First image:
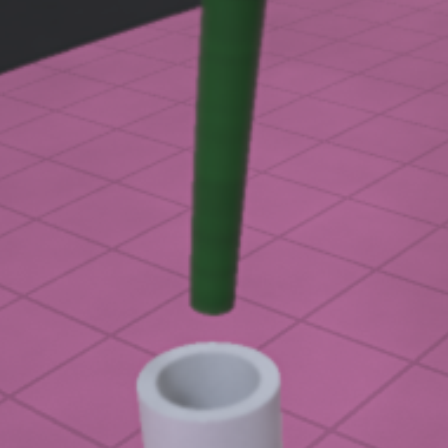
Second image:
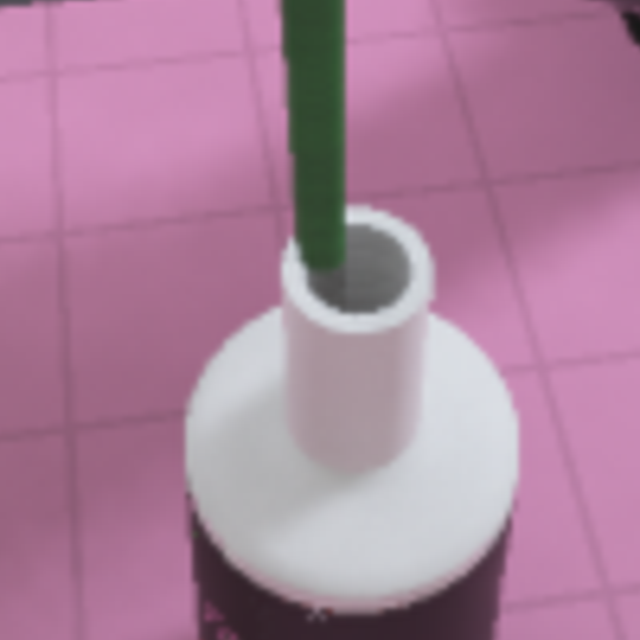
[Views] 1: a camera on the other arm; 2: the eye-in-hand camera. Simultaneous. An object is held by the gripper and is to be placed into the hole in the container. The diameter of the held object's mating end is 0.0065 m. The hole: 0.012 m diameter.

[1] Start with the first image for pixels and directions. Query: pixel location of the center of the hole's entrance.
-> (208, 379)
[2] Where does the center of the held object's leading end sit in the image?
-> (212, 302)
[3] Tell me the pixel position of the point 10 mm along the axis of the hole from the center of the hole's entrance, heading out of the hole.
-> (202, 302)
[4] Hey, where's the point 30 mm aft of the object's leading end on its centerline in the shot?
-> (229, 55)
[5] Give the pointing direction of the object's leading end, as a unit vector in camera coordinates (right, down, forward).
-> [-0.17, 0.84, 0.51]
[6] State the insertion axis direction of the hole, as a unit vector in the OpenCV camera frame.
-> [-0.06, 0.88, 0.48]
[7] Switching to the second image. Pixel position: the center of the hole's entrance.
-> (357, 268)
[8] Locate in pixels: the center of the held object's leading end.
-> (321, 254)
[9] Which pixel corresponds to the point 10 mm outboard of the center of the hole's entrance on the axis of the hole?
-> (359, 210)
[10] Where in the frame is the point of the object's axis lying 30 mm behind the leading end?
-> (313, 31)
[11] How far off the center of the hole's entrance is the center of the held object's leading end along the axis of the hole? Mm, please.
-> 7.0 mm
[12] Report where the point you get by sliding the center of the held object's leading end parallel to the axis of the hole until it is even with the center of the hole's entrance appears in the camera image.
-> (320, 294)
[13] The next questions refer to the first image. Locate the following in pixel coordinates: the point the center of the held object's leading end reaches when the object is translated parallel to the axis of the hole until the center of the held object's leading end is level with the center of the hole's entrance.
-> (215, 355)
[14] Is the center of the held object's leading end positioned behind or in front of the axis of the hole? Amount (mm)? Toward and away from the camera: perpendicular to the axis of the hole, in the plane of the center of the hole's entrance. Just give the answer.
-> Behind, 5.1 mm
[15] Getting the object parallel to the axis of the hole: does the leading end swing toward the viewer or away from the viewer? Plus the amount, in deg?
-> Toward, 4°
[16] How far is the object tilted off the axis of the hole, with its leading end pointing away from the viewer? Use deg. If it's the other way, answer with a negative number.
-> 4
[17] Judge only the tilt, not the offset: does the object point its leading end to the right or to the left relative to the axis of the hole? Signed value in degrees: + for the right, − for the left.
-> -5
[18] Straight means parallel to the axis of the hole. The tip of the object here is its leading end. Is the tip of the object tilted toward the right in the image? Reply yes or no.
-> no
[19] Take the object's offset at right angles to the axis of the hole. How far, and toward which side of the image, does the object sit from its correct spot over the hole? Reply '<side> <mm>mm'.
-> right 1.0mm
